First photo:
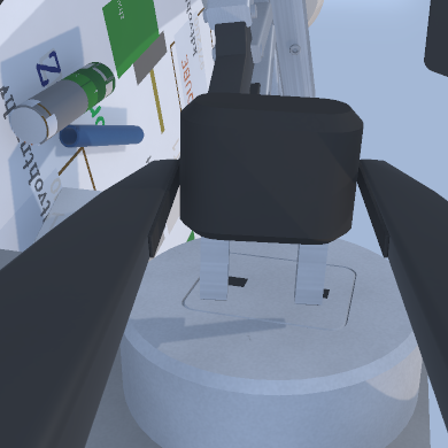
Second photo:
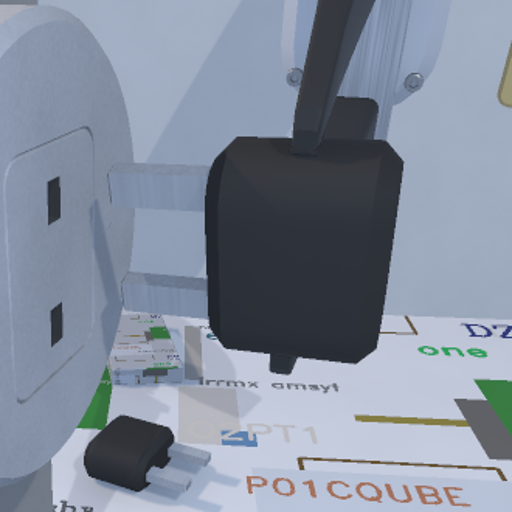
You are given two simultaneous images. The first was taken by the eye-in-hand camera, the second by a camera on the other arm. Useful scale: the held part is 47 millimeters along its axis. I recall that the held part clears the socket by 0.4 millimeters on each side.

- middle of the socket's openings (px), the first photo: (273, 286)
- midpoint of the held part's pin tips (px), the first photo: (260, 298)
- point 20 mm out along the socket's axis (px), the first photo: (275, 216)
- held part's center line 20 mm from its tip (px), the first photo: (265, 221)
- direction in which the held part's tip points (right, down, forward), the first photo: [-0.06, 0.93, 0.35]
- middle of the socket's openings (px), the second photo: (55, 264)
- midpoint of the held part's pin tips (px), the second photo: (118, 240)
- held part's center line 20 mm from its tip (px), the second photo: (225, 248)
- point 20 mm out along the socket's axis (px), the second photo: (166, 281)
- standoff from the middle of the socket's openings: 5.3 mm
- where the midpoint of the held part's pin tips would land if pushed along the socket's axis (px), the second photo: (92, 236)
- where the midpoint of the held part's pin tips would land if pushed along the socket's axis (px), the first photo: (260, 318)

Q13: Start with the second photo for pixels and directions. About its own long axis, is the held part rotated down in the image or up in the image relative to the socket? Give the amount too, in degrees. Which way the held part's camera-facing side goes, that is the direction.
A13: 13° down

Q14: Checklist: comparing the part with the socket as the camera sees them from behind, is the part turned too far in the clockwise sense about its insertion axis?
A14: No

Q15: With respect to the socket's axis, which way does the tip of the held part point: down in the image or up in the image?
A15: down

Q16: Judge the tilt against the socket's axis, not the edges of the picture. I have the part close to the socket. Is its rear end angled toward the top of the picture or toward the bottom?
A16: Top

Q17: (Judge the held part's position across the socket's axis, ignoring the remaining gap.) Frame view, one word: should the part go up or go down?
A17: down

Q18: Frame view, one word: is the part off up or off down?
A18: up

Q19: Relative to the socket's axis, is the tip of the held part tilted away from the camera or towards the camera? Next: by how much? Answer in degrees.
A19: 1° towards

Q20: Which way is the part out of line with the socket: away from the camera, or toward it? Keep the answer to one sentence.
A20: It is out of line away from the camera.

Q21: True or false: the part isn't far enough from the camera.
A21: False
